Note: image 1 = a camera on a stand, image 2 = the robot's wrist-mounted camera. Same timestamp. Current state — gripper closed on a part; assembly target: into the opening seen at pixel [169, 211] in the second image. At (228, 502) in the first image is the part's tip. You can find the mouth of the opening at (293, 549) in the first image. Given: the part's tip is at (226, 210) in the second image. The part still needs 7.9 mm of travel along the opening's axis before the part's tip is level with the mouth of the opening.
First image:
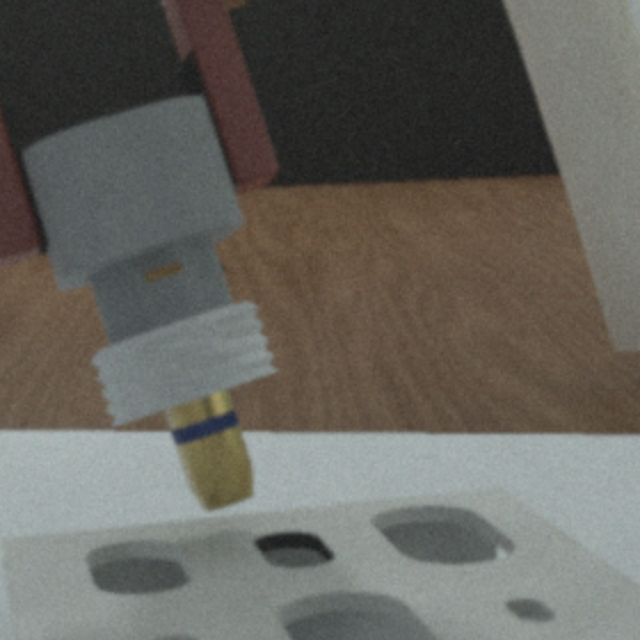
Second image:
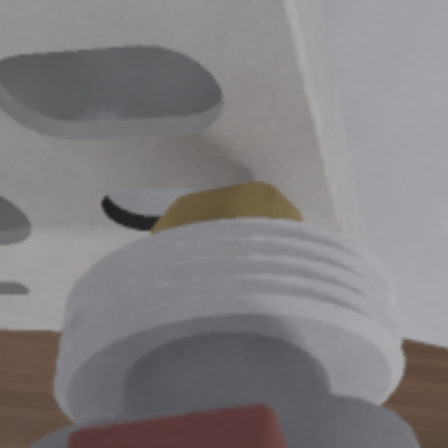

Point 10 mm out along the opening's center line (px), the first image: (292, 506)
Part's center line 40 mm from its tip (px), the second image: (225, 375)
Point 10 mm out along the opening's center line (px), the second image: (161, 252)
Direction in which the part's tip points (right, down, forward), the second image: [0.00, -0.83, 0.56]
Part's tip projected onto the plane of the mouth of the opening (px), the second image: (232, 175)
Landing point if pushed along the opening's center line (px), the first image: (229, 535)
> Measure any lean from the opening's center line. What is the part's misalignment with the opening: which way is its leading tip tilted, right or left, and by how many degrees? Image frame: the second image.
Left, 6 degrees
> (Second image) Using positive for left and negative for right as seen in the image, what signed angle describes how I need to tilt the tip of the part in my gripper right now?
-6°
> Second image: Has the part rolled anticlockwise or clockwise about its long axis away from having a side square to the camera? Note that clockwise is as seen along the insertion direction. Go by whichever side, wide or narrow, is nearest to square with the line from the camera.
Anticlockwise
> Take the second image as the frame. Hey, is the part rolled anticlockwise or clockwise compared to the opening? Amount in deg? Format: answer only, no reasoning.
0°
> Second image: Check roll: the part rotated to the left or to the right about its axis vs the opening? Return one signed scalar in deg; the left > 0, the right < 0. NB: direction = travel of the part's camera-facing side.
0
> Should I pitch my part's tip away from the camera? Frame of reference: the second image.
No.
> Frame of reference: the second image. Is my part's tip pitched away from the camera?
Yes.
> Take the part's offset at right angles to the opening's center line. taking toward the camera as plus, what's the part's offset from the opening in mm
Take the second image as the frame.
+17.7 mm
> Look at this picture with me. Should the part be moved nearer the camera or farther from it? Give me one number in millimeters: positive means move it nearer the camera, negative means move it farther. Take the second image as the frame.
-17.7 mm
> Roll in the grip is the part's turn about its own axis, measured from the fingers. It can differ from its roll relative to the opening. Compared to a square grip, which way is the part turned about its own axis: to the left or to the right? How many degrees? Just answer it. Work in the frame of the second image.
0°
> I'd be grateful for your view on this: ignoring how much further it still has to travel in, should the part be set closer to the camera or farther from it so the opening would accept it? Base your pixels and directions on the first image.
closer
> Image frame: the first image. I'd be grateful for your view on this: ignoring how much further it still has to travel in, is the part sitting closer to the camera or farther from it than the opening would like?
farther
